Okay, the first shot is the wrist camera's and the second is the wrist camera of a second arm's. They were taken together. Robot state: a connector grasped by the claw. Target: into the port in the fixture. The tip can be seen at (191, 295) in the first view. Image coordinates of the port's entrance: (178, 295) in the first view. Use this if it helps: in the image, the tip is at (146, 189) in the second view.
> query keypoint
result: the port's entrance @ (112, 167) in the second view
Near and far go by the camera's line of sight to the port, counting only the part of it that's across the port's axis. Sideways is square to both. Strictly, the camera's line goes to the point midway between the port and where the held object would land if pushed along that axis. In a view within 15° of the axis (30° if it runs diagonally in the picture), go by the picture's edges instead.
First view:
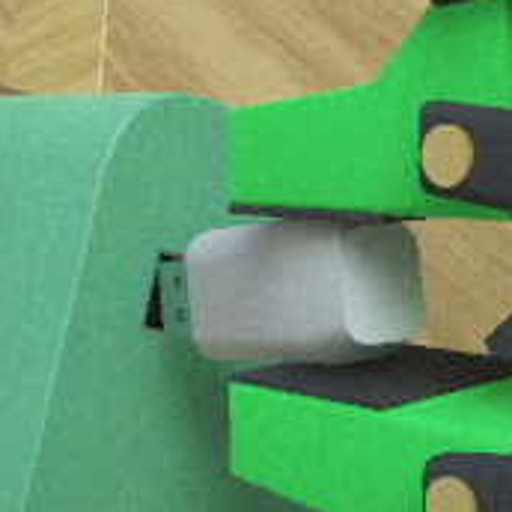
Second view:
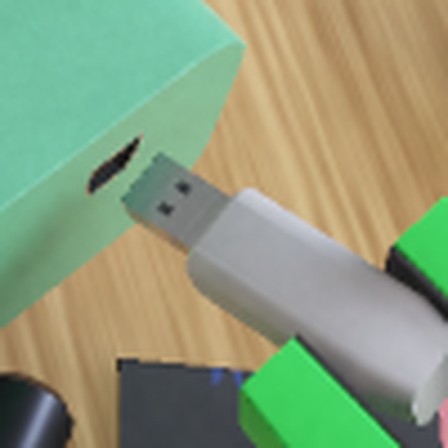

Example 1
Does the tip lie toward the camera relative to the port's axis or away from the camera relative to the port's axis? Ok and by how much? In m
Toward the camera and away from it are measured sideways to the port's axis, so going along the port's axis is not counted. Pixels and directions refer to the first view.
toward, 0.0026 m
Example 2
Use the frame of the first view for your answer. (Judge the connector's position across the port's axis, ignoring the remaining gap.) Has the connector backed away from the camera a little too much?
No
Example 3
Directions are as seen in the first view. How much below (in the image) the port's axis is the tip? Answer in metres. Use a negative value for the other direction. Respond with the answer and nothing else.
-0.0001
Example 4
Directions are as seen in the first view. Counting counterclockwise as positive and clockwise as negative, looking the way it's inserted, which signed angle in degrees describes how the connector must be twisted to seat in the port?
-17°
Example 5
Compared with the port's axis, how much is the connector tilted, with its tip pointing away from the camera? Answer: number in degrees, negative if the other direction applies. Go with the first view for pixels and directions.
19
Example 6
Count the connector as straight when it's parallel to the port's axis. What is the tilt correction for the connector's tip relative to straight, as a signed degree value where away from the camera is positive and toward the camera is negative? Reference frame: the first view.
-19°
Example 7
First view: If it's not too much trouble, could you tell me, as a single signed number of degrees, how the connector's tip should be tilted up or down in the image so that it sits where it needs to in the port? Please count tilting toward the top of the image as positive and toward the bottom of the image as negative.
+4°
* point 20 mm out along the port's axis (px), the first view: (297, 311)
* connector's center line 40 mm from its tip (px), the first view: (361, 284)
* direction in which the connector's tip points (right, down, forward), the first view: [-0.51, 0.14, 0.85]
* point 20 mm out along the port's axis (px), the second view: (226, 283)
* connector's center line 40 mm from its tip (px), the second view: (414, 365)
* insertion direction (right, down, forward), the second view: [-0.63, -0.64, 0.44]
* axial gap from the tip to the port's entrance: 0.0056 m
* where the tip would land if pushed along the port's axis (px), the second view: (115, 157)
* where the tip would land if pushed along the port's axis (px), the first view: (160, 291)
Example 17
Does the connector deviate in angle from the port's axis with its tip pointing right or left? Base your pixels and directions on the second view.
left
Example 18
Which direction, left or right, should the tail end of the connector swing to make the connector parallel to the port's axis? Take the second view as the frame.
left
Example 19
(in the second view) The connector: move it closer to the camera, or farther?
Farther
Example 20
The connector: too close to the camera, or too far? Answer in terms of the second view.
Too close
